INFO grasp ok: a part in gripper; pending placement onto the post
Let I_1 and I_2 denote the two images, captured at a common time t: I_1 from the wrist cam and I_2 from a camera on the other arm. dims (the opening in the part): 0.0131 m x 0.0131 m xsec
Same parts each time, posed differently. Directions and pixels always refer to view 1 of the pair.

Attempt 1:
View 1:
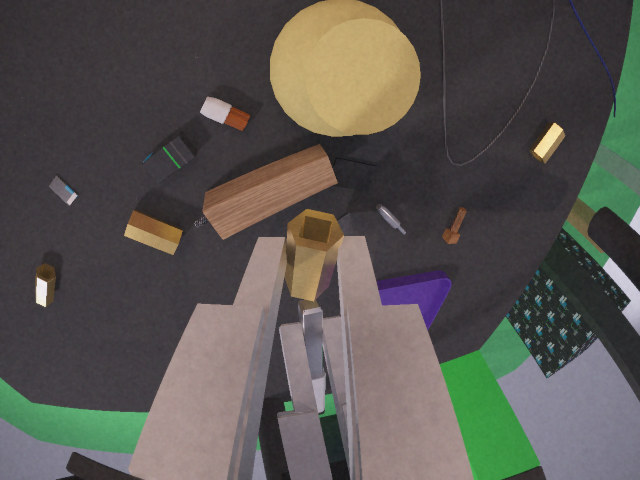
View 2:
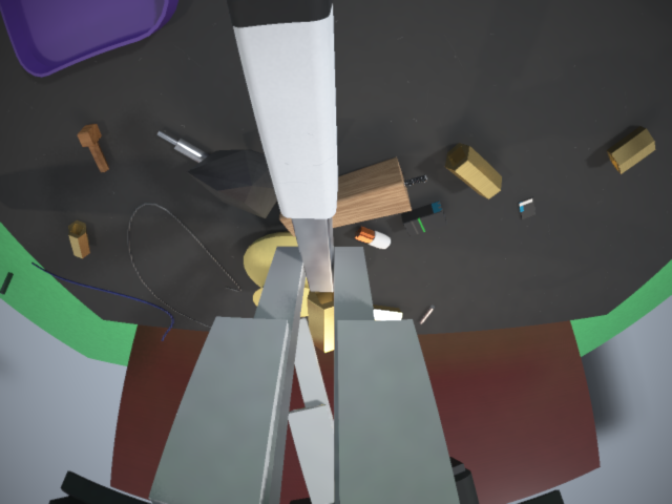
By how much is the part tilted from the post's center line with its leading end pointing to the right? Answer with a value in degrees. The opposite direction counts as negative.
-6.3
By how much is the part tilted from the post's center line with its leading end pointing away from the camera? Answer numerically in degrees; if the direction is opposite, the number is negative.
20.1
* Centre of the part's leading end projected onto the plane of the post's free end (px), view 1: [307, 304]
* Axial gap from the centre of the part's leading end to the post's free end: 17 mm

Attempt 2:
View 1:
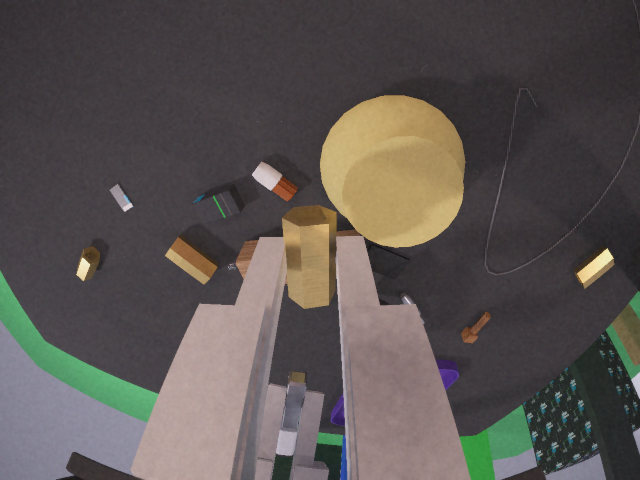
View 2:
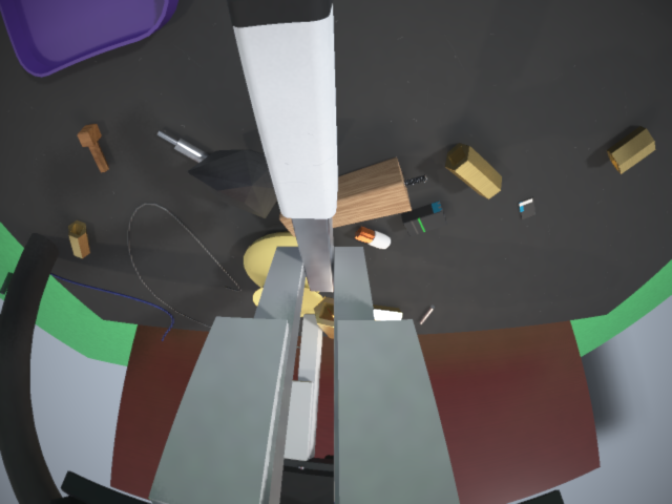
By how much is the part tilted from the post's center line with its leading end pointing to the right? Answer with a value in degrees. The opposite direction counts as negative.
9.5
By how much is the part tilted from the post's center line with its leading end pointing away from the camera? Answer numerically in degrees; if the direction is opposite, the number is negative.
1.5
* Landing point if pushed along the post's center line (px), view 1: [298, 371]
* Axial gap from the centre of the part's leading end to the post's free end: 70 mm

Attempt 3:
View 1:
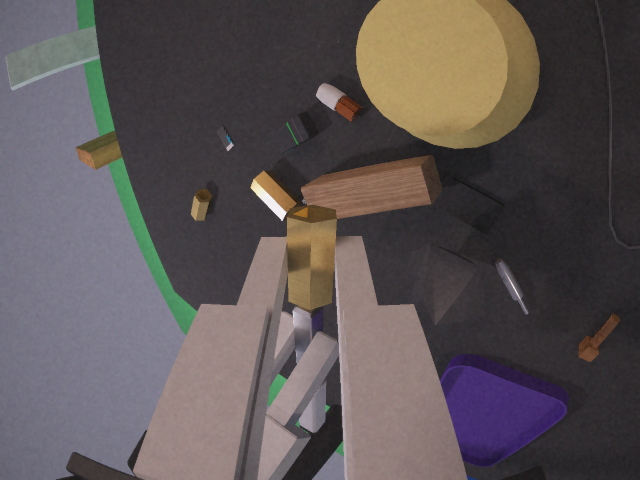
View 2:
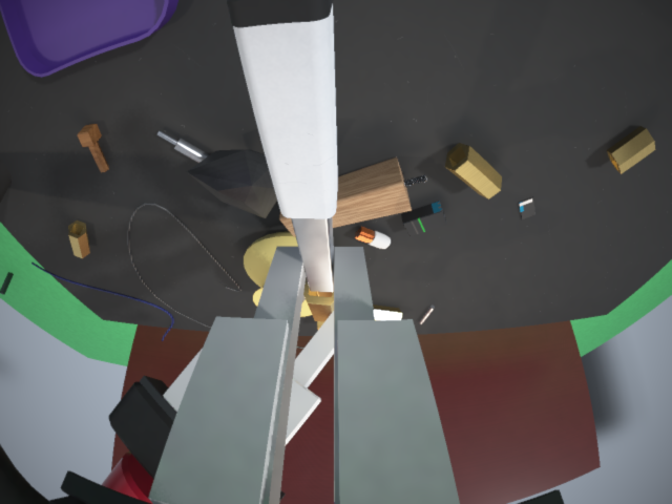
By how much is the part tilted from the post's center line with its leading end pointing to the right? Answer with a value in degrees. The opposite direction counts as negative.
-1.9
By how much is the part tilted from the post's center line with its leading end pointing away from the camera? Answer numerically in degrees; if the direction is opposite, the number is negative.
-2.7
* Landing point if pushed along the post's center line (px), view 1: [310, 305]
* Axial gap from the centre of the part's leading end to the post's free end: 7 mm

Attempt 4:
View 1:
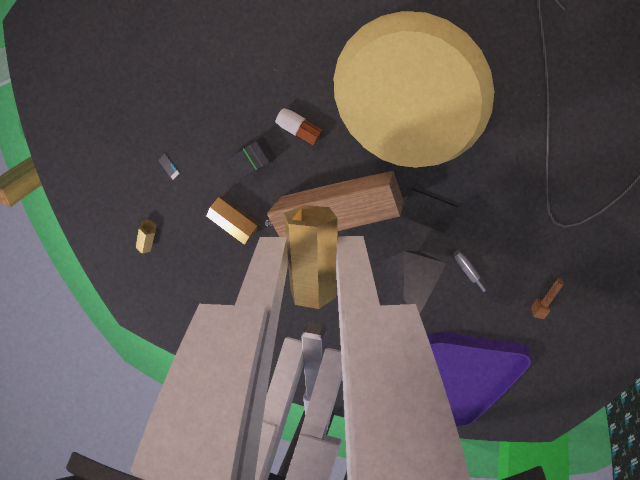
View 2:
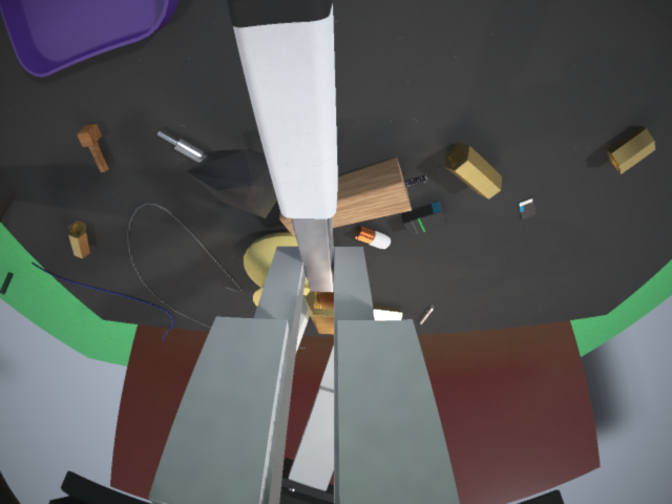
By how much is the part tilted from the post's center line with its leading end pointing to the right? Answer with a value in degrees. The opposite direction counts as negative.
0.1
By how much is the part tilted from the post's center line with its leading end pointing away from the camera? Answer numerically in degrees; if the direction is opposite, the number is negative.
0.2
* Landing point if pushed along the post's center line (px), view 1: [314, 328]
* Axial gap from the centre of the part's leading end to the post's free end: 27 mm

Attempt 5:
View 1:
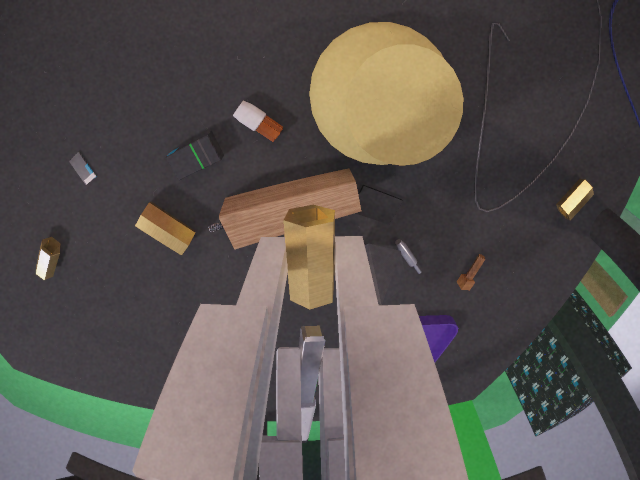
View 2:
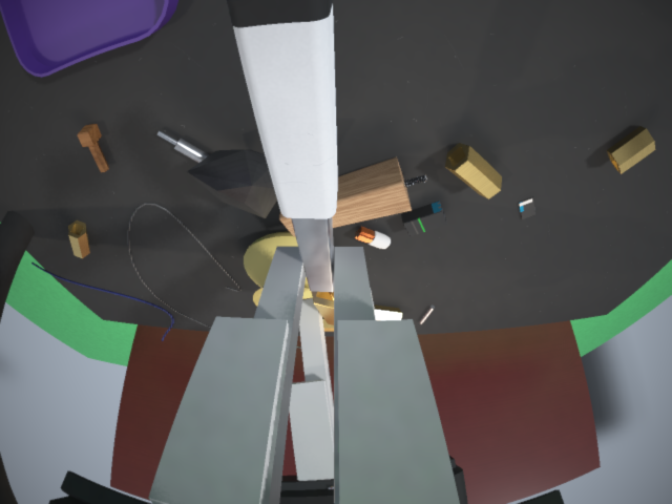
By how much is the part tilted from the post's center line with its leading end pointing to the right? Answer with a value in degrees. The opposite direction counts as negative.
7.6
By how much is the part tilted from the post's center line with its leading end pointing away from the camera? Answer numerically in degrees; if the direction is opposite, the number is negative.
2.2
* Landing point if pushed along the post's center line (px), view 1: [308, 325]
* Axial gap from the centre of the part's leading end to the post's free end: 23 mm

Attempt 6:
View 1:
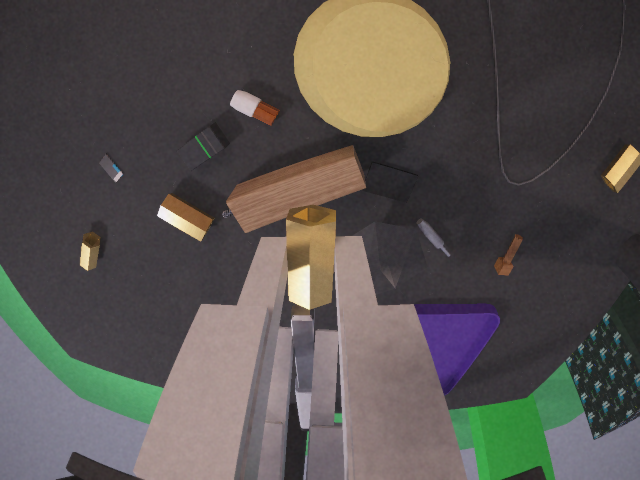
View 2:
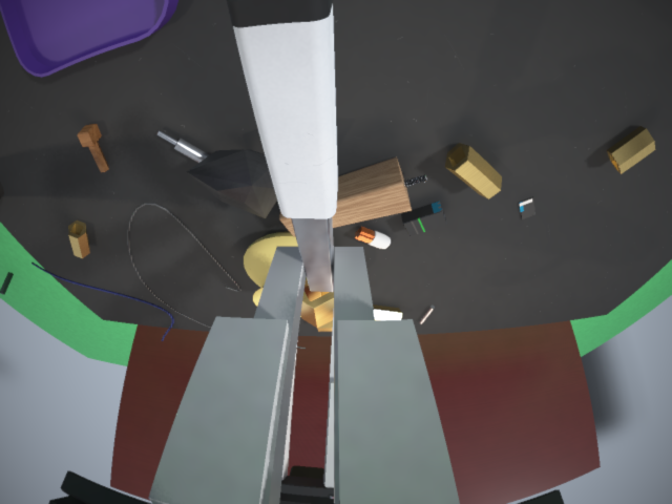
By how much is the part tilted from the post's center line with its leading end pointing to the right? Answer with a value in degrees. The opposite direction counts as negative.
-2.2
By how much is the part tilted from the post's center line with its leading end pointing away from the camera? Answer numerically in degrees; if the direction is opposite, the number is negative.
-0.5
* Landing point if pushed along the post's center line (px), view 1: [311, 309]
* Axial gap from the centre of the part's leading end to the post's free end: 11 mm
